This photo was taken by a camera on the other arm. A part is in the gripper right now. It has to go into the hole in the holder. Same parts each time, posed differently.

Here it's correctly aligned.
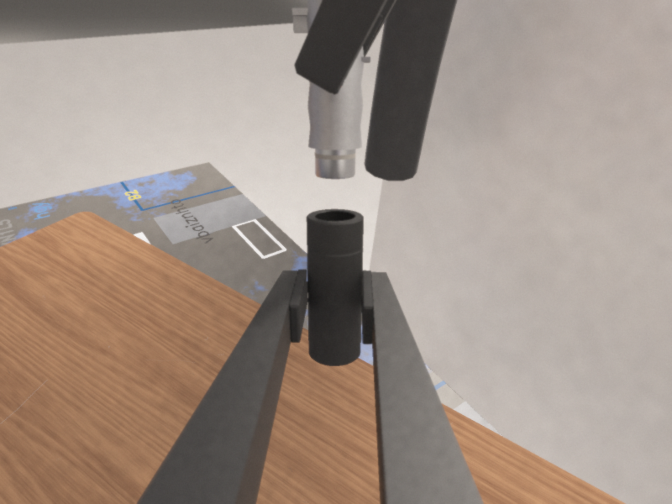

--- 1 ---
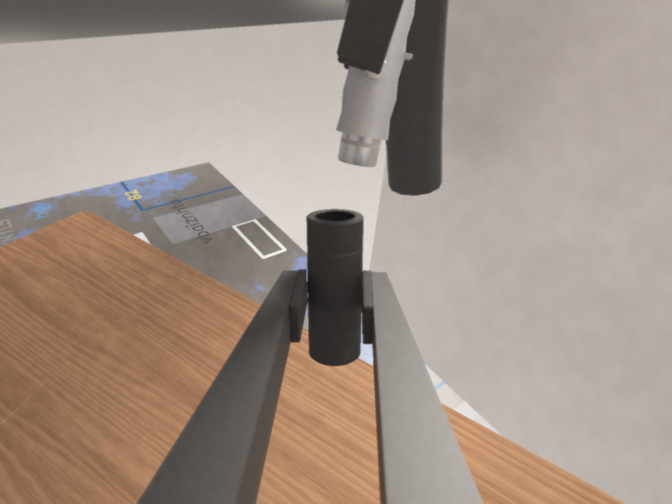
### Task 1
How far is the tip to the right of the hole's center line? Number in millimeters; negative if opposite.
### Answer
+5.8
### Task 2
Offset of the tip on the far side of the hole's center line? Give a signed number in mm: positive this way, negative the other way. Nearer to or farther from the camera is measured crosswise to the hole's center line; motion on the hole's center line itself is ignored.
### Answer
+4.0
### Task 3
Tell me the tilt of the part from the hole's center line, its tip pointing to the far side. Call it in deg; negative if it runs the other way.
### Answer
-1
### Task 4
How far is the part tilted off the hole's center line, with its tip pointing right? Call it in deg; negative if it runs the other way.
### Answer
-10
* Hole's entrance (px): x=335, y=215

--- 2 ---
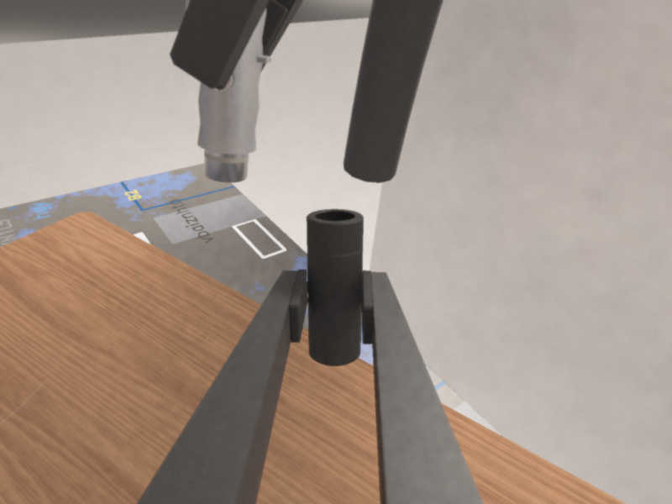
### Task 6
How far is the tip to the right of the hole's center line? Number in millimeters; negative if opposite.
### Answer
-28.2
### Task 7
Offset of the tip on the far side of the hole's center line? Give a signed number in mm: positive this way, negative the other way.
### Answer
-4.1
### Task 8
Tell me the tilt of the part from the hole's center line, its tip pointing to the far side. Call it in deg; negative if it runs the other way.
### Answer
+7
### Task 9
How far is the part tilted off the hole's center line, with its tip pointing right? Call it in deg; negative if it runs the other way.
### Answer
-7
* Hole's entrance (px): x=335, y=215

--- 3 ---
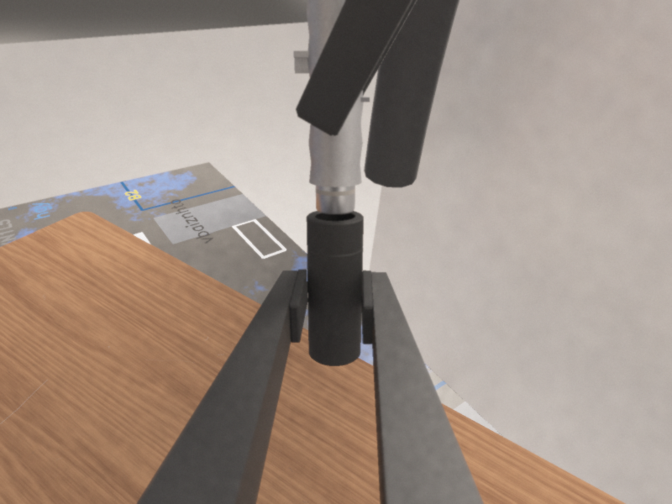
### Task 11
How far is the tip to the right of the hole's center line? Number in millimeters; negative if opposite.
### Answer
+0.1
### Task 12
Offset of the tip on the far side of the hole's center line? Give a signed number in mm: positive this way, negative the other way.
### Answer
0.0
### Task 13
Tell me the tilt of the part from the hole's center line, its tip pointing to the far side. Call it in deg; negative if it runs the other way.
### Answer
0
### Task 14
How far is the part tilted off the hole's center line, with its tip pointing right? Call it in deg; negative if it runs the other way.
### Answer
0
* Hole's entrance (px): x=335, y=215

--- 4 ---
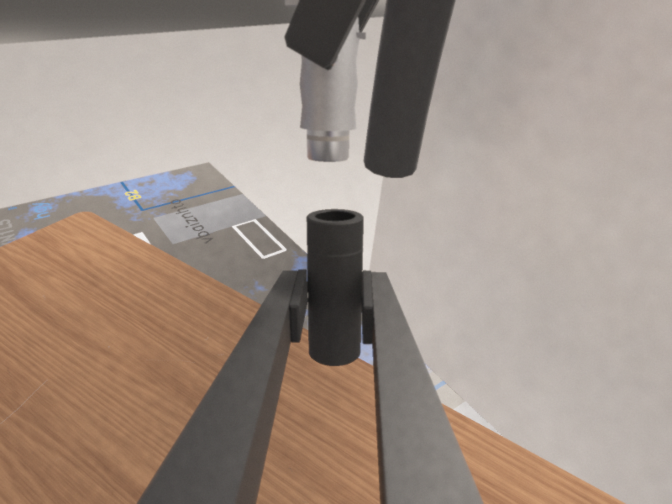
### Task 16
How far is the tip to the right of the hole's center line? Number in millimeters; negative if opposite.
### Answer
-1.9
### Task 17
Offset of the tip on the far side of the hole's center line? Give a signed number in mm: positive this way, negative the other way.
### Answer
-4.2
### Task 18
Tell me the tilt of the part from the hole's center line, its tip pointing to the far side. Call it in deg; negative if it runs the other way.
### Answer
+1
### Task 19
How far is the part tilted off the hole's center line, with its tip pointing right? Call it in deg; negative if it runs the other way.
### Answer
-1
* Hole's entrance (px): x=335, y=215

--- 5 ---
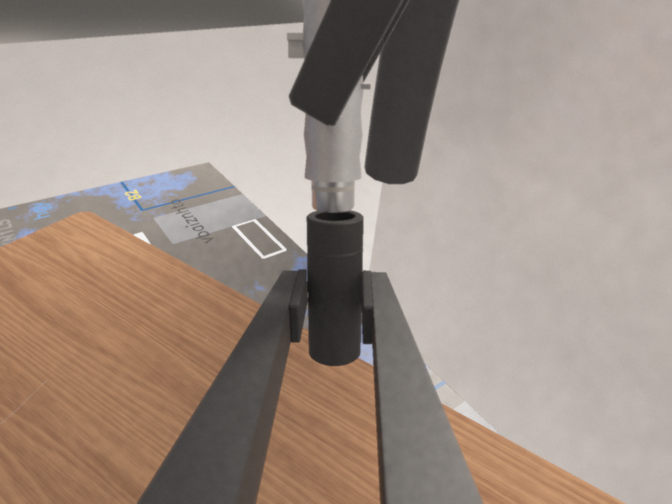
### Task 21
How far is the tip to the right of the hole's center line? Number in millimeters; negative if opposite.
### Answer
-0.6
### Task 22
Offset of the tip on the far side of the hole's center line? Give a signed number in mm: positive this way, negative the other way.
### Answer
-10.2
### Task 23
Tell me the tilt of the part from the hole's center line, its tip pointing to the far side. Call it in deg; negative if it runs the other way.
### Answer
-1
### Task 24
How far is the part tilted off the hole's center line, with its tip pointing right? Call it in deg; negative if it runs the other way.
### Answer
0
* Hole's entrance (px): x=335, y=215

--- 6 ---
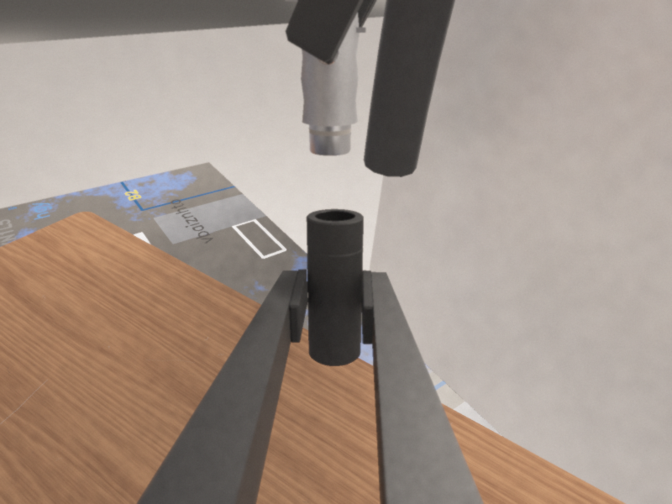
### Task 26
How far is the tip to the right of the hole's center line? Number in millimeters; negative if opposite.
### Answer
-1.4
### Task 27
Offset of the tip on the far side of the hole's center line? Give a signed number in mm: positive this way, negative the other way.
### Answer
-0.8
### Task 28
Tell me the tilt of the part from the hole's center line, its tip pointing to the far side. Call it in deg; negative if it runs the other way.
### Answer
+5
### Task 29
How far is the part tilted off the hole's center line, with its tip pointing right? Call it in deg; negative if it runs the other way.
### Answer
0
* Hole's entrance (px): x=335, y=215

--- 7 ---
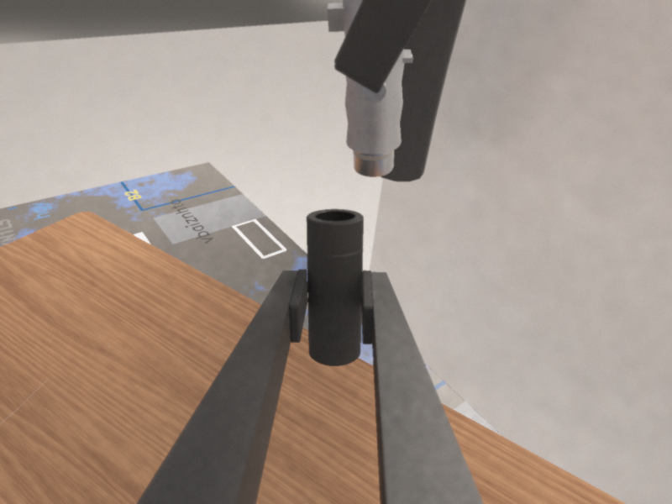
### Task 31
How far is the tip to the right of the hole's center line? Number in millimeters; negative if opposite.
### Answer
+10.2
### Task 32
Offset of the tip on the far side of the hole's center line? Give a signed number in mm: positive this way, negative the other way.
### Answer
+2.0
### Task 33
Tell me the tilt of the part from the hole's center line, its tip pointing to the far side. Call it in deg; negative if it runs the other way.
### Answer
+20
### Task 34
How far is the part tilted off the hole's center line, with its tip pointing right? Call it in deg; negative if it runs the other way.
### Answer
+2
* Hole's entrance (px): x=335, y=215
